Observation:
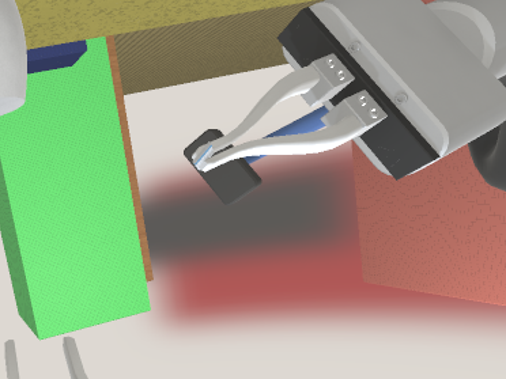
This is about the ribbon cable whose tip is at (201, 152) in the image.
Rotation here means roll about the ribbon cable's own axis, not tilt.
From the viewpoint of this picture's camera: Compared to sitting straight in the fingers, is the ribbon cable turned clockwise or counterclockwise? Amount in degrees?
Counterclockwise, 16.6 degrees
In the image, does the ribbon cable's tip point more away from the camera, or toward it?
Toward
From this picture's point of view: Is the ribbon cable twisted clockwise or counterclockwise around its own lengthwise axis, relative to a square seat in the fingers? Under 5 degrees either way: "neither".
Counterclockwise
